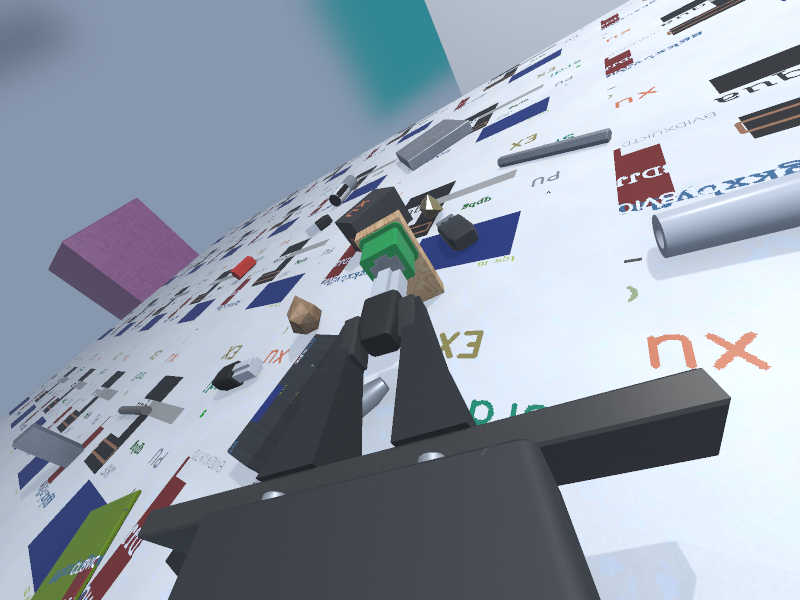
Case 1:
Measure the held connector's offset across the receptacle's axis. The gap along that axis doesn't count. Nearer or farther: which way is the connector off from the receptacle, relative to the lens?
Farther
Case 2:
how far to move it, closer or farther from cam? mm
closer, 0.8 mm
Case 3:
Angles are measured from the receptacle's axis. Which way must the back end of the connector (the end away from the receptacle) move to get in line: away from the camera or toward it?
Toward it
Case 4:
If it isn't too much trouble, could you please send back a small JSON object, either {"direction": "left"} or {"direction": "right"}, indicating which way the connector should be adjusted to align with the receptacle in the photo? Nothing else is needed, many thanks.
{"direction": "left"}
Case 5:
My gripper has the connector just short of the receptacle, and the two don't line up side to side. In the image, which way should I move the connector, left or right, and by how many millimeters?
Left, 1.6 mm
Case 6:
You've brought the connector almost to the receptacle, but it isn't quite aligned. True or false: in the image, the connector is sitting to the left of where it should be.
False
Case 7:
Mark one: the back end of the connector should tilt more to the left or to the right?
right
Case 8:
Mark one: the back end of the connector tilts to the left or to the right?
left
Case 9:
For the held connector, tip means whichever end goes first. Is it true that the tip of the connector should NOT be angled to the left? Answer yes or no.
no
